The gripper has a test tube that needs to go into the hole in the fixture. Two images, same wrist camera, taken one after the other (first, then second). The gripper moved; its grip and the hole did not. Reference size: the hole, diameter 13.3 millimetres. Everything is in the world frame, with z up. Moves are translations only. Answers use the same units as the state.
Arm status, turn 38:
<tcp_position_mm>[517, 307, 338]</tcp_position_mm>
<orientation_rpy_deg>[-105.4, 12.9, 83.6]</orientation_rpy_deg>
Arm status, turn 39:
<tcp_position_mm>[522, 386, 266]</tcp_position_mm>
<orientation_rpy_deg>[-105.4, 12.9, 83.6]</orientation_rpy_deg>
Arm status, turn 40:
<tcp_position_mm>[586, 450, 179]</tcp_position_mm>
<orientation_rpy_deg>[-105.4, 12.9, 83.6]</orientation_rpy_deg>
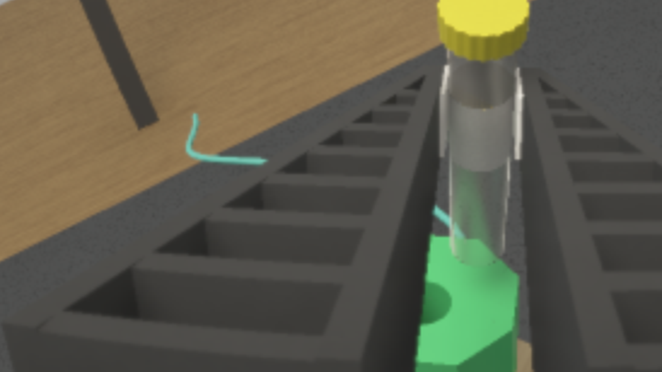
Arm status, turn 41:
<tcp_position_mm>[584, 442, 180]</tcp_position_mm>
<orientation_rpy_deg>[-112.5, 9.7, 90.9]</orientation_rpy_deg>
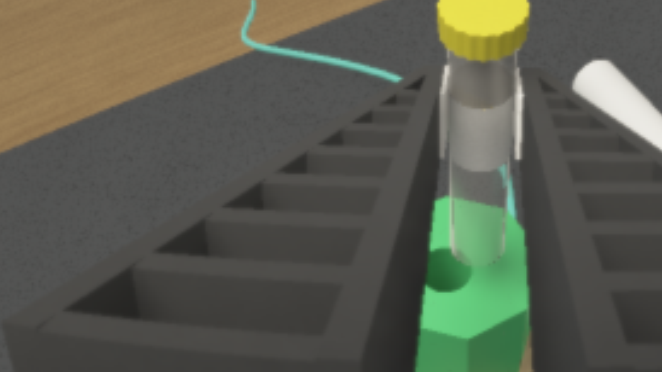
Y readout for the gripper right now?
442
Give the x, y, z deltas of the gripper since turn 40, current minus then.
[-2, -8, 1]
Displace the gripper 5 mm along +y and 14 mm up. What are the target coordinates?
[584, 447, 194]
